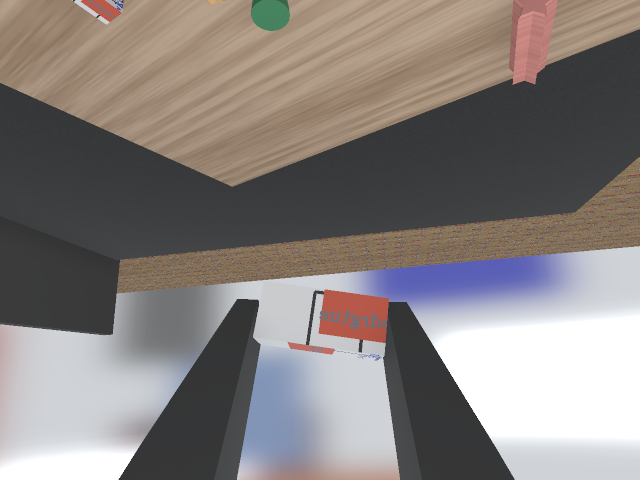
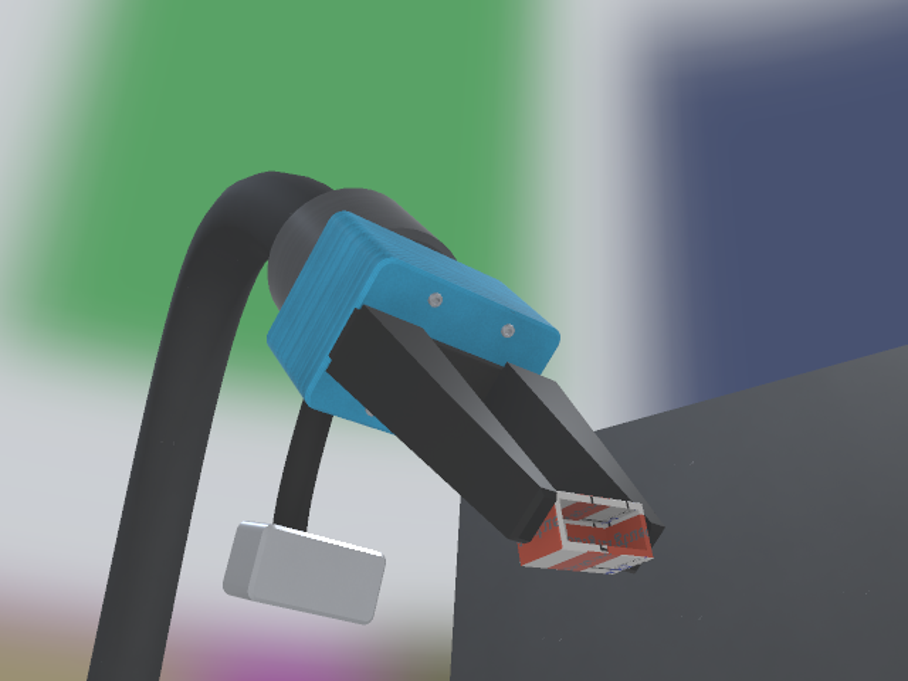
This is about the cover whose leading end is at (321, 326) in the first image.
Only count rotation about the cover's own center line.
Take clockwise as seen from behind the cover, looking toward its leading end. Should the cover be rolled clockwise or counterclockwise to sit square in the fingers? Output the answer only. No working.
counterclockwise
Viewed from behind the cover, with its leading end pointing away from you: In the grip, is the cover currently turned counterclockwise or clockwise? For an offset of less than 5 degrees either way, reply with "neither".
clockwise
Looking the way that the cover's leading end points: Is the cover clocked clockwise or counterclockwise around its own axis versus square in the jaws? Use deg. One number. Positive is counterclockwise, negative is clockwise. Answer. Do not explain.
-6.8
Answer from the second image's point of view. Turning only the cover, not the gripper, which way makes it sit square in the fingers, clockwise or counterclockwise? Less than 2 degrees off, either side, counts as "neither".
clockwise
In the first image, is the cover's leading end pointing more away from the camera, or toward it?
away
